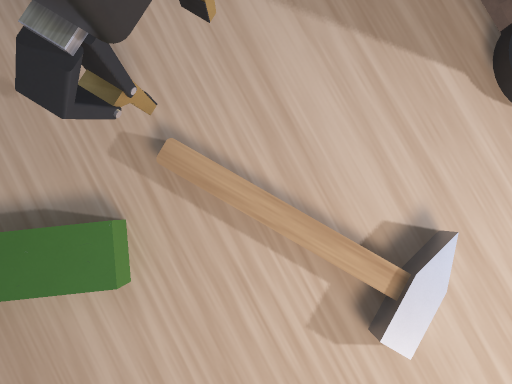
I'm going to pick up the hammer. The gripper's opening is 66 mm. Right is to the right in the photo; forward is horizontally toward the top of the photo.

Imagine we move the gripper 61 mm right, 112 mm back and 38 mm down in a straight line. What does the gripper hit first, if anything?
Nothing
